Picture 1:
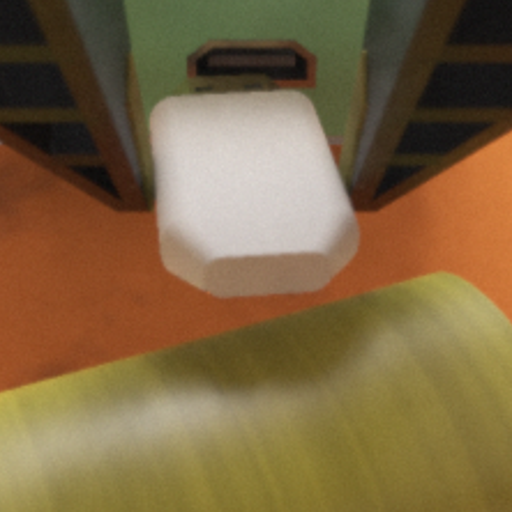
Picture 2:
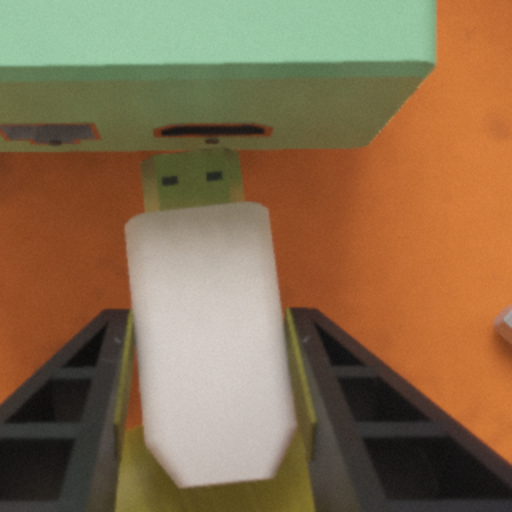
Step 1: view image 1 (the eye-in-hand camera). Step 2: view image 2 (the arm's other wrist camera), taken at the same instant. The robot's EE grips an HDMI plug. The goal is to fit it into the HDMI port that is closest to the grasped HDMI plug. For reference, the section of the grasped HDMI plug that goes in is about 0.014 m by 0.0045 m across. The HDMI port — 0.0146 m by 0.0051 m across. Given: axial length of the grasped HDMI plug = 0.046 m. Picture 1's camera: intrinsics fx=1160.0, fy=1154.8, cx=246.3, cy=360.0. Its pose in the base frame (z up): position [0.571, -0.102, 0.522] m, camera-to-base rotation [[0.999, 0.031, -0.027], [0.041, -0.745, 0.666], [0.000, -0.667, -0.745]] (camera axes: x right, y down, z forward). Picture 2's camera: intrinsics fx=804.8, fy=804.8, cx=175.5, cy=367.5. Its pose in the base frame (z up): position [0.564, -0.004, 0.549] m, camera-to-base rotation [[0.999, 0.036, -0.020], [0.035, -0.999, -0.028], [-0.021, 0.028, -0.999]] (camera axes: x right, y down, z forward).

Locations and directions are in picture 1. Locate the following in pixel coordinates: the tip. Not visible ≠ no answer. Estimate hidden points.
(225, 91)
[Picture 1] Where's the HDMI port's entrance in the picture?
(251, 64)
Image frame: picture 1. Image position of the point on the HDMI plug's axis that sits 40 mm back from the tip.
(260, 244)
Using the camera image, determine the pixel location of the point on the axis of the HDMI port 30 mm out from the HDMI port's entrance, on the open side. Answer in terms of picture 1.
(252, 217)
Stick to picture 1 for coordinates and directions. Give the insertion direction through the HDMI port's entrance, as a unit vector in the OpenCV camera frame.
[0.00, -0.75, 0.67]
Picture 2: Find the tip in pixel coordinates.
(189, 157)
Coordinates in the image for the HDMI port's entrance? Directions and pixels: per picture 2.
(212, 130)
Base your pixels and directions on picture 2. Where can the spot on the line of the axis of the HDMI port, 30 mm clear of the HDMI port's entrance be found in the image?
(213, 345)
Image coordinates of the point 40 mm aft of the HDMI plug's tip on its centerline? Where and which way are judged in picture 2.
(221, 437)
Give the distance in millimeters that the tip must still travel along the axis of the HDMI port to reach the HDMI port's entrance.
3.3 mm
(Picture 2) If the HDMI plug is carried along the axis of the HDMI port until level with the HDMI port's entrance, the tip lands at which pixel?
(189, 134)
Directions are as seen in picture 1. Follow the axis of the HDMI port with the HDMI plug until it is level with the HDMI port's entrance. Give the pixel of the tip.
(226, 77)
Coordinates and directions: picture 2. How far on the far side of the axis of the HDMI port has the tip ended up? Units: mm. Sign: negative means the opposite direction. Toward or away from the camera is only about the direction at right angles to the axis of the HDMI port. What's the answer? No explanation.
1.9
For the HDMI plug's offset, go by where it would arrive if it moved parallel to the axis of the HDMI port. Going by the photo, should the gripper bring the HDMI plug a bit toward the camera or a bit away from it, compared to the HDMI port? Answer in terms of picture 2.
A bit toward the camera, 1.9 mm.
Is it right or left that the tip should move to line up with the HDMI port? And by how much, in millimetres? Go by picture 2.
Right, 3.4 mm
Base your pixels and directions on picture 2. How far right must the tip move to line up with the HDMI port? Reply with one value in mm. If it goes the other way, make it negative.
3.4
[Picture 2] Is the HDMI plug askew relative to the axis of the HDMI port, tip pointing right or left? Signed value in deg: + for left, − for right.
6.0
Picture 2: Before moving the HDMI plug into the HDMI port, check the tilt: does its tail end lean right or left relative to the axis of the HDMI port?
Right
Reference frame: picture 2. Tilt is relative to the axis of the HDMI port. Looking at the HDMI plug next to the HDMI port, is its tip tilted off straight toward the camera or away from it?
Its tip is tilted off away from the camera.
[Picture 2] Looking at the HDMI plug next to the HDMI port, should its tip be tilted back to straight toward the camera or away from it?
Its tip should be tilted back toward the camera.
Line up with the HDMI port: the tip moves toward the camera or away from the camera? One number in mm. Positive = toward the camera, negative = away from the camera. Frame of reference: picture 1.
2.0
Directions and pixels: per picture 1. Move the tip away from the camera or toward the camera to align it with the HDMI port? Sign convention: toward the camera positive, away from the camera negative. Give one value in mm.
2.0
